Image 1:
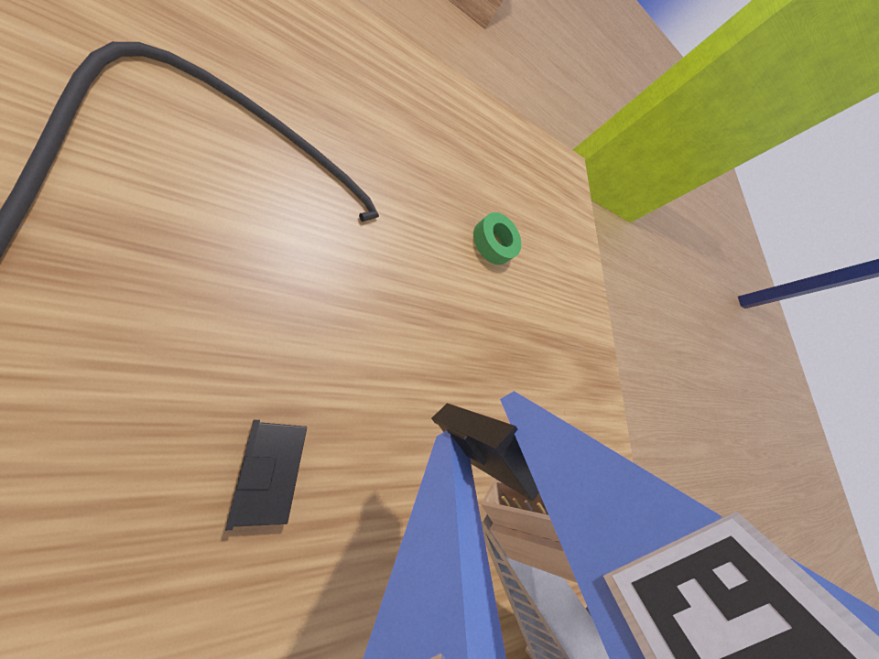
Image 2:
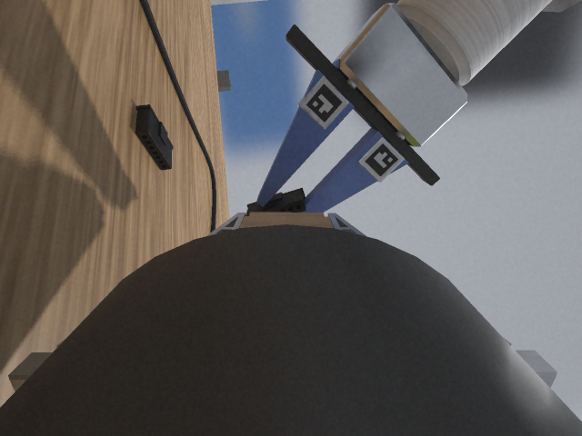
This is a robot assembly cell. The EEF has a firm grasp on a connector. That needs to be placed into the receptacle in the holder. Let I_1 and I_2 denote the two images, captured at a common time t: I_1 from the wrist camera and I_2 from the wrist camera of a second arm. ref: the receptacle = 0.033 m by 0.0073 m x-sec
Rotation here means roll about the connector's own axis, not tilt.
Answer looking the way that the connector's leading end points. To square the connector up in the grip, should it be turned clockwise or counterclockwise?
Clockwise

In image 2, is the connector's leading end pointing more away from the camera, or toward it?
Toward

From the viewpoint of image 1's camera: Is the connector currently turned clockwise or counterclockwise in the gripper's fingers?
Counterclockwise

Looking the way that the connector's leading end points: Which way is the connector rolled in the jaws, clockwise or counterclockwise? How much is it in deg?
30.9° counterclockwise
